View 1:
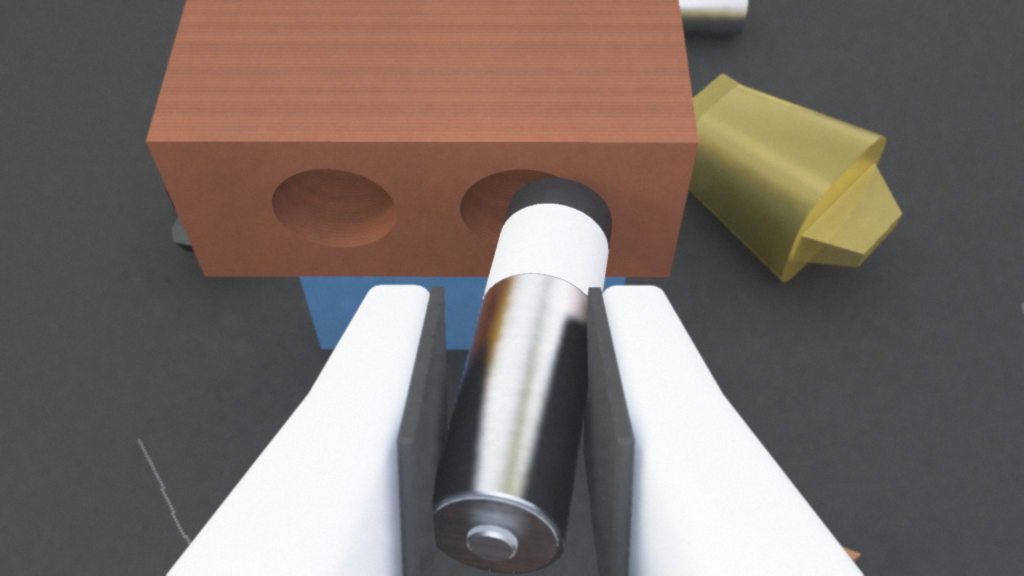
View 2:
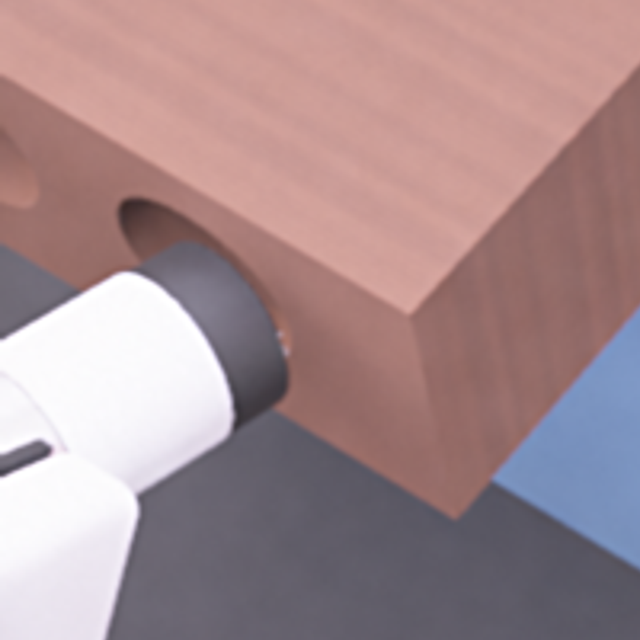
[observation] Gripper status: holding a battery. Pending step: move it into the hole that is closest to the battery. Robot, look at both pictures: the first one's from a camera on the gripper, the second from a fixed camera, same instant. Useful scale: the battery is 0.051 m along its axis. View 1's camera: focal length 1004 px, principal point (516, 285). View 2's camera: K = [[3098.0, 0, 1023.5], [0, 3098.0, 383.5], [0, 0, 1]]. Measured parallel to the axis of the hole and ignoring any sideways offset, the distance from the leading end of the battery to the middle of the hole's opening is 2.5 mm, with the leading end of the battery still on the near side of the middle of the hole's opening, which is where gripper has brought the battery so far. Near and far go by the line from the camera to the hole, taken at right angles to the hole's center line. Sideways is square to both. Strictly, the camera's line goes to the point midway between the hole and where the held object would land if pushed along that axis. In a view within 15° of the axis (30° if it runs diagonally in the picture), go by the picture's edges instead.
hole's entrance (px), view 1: (521, 210)
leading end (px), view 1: (559, 218)
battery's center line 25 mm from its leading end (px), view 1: (531, 353)
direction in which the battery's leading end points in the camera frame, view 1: [0.16, -0.68, 0.72]
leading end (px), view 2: (231, 321)
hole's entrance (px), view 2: (204, 278)
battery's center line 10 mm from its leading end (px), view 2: (123, 386)
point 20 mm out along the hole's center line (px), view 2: (25, 462)
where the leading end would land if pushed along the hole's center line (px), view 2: (252, 299)
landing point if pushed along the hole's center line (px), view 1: (559, 204)
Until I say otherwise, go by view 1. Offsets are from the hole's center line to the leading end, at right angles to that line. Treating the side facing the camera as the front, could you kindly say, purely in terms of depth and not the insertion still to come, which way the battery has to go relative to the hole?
Toward the back
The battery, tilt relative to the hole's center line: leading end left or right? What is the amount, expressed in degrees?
right, 9 deg
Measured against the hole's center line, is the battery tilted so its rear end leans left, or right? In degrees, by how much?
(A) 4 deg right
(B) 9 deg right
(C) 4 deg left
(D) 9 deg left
D
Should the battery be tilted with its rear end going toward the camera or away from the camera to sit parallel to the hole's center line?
away
